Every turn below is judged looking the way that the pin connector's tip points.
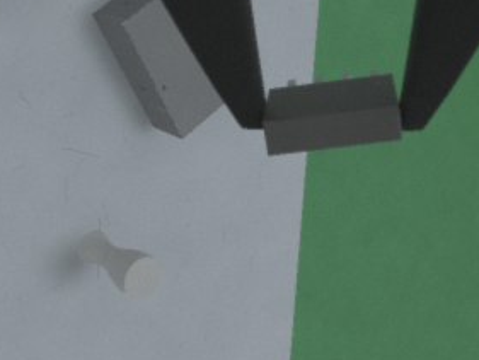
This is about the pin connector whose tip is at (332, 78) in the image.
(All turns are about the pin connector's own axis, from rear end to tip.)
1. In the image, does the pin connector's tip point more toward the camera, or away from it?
Away
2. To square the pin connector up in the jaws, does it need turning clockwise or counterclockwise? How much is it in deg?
7.9 degrees clockwise
